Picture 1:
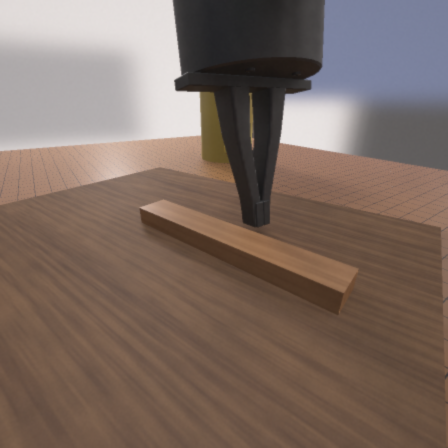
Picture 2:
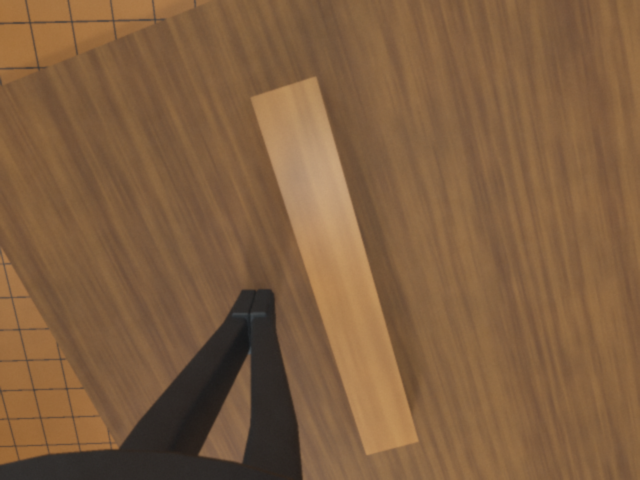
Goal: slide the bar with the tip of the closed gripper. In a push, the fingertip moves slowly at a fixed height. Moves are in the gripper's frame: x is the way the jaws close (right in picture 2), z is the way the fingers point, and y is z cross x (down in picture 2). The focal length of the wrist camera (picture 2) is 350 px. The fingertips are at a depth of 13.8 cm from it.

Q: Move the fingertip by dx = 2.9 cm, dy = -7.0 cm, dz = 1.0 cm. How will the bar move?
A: It slides, and turns clockwise by about 20° (seen from above).

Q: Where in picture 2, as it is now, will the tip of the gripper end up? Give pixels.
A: [331, 120]

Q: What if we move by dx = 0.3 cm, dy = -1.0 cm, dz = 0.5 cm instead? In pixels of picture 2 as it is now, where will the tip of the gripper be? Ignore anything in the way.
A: [265, 278]
